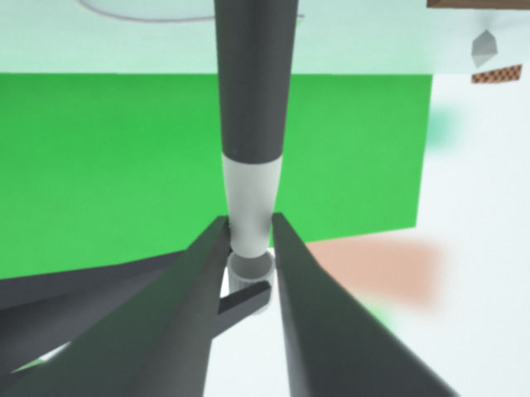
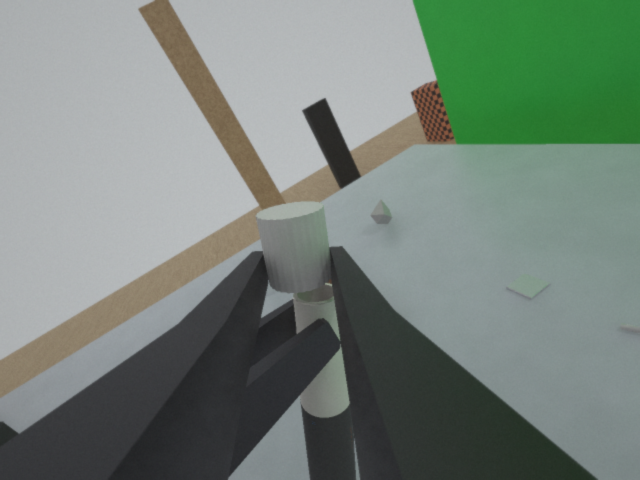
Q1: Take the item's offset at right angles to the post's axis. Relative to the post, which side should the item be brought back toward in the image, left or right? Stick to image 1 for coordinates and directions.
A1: Left
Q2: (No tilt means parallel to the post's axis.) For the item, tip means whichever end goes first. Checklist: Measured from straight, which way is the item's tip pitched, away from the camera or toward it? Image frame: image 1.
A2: The tip is pitched 3° away from the camera.
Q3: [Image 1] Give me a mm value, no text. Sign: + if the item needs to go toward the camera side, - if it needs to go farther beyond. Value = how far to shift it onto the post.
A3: -5
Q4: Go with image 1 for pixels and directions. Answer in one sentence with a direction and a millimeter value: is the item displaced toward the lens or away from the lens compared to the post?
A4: It is displaced 5 mm toward the lens.
